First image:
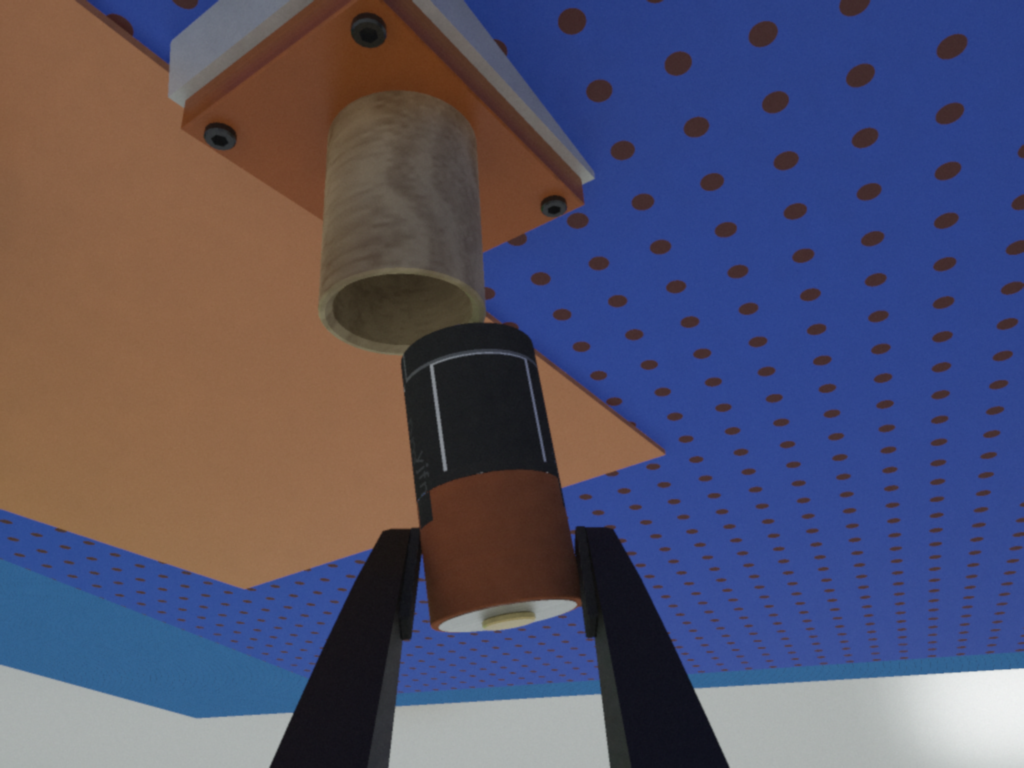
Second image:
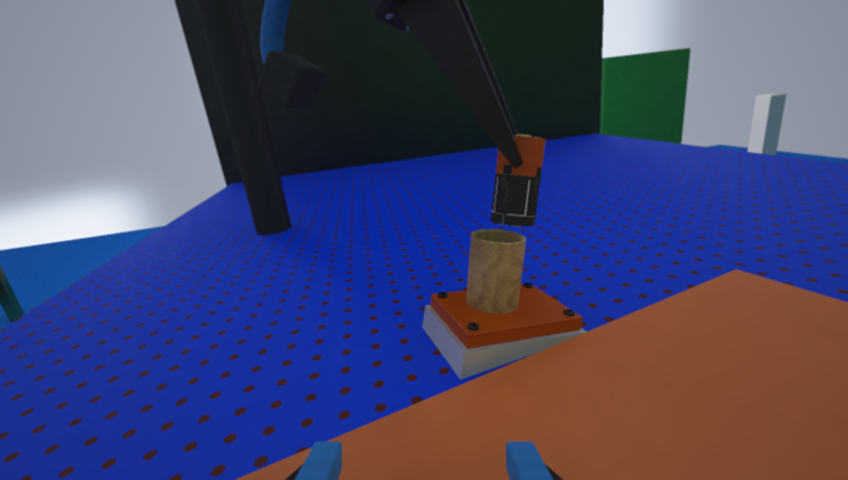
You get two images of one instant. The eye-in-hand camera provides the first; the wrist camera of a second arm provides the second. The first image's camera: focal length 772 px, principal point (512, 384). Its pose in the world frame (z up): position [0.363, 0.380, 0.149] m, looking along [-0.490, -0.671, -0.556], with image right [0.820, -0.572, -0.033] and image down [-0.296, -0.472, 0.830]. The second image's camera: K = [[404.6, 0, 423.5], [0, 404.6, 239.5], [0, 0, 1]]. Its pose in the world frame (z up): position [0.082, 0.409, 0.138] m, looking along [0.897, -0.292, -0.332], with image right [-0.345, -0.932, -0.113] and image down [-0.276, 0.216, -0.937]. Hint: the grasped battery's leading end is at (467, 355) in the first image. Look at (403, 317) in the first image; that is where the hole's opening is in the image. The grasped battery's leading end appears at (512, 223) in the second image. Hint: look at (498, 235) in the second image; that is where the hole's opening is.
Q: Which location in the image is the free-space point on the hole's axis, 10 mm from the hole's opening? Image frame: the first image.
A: (403, 363)
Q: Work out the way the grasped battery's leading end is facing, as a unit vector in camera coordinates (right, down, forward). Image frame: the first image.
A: [-0.16, -0.89, 0.42]
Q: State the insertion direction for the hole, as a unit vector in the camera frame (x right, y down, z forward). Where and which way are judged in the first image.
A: [-0.06, -0.90, 0.44]
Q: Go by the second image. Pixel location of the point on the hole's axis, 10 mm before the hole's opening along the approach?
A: (500, 218)
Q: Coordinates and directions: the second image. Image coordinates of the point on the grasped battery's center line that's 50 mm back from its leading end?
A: (522, 137)
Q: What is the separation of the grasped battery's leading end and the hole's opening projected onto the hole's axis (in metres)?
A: 0.0054 m
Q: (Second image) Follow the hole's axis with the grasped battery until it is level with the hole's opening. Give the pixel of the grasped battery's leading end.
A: (511, 231)
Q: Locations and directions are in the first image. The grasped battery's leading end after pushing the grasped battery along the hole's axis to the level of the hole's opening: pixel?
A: (466, 331)
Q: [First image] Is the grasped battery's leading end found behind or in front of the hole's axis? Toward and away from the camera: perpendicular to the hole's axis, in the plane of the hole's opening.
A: behind
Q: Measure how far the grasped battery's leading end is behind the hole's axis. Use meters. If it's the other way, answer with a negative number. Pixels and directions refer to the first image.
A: +0.0059
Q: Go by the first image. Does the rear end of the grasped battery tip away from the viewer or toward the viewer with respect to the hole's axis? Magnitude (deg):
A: 0°
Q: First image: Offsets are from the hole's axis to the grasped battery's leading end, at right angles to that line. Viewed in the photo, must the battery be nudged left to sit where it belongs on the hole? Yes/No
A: Yes
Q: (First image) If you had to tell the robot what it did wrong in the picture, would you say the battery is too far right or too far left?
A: I'd say it's too far right.
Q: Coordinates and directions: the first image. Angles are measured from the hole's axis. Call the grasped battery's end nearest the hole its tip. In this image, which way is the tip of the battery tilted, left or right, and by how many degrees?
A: Left, 6 degrees
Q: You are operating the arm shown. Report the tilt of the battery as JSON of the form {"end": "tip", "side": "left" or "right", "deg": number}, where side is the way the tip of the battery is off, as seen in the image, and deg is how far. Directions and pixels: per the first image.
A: {"end": "tip", "side": "left", "deg": 6}
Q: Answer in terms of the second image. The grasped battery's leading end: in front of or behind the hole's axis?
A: behind
